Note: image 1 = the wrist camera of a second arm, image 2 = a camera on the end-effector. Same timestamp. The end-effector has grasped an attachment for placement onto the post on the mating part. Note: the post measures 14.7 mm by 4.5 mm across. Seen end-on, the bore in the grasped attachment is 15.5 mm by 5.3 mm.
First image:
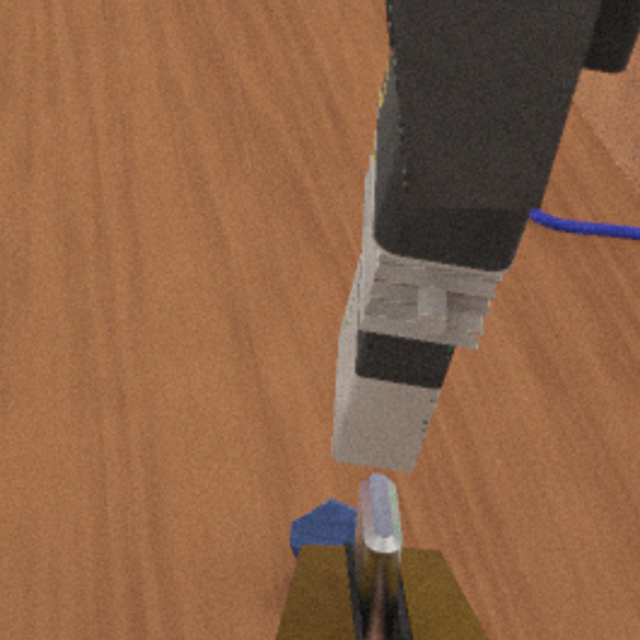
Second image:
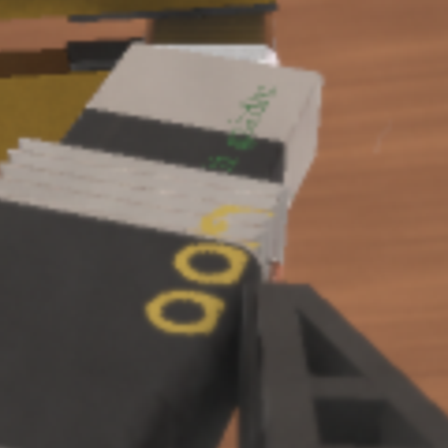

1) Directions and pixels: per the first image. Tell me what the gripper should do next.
Swing the attachment's tail end 8 degrees left and 16 degrees away from the camera, pivoting on its leading end. Roll it 3 degrees counterclockwise, as seen from its tail end. Move the attachment 0.20 cm right and 0.12 cm towards the camera. Then push it straight on.
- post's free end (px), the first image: (381, 504)
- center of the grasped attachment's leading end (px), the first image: (374, 401)
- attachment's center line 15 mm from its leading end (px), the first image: (400, 312)
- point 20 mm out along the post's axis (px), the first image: (395, 359)
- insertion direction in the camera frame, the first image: [-0.06, 0.93, 0.37]
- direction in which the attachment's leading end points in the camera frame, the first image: [-0.16, 0.78, 0.61]
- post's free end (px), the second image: (209, 68)
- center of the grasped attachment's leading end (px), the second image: (224, 99)
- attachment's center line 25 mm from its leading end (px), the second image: (145, 227)
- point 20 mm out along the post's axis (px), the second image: (209, 142)
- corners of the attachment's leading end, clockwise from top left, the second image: (131, 40), (323, 71), (315, 157), (130, 125)
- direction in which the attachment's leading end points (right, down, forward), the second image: [0.31, -0.61, 0.73]
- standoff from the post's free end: 1.34 cm
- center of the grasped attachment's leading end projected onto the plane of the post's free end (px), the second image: (223, 52)
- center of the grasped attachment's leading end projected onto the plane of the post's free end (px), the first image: (365, 496)
